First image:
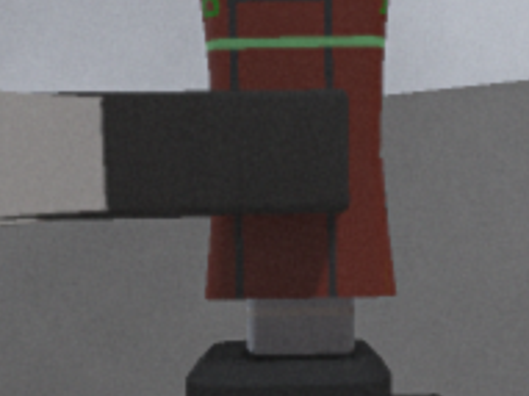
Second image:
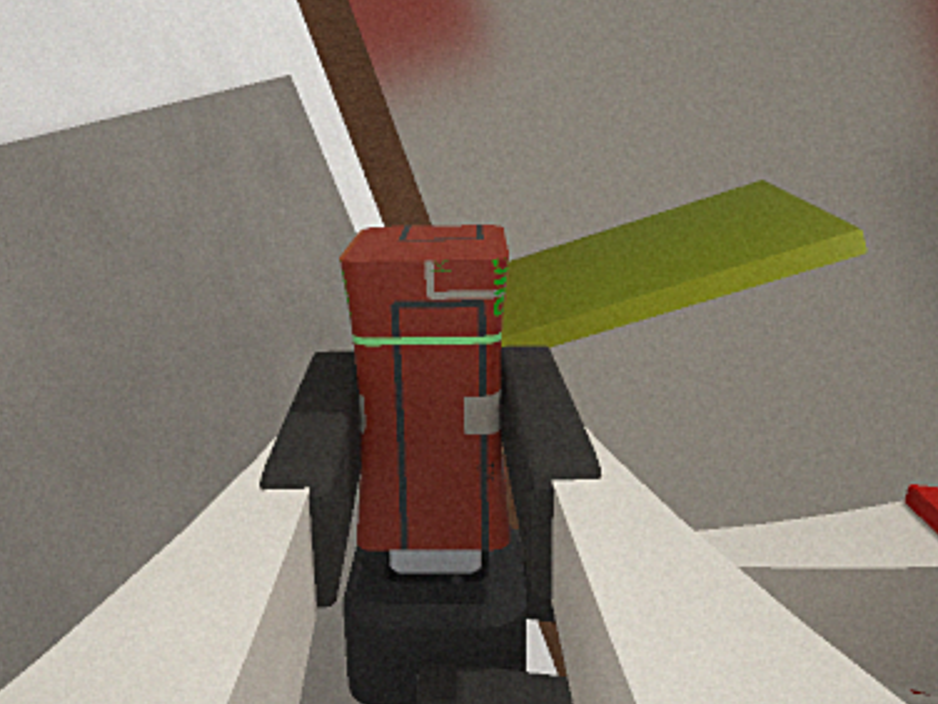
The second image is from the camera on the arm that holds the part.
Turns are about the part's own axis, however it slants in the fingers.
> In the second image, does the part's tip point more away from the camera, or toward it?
Away
